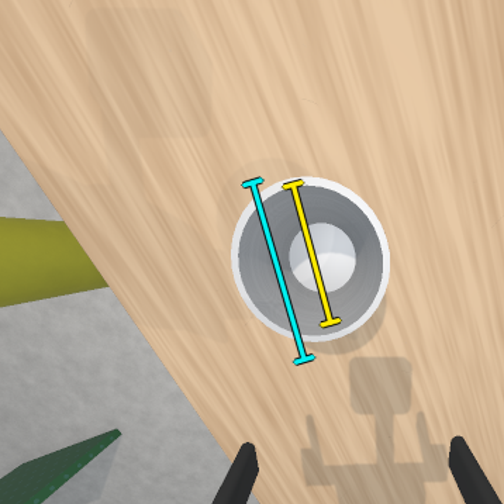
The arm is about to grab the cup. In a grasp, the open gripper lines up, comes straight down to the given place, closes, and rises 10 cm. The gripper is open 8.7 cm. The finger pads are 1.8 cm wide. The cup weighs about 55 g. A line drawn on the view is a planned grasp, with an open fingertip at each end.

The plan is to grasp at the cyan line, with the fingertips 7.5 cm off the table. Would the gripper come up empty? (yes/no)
yes
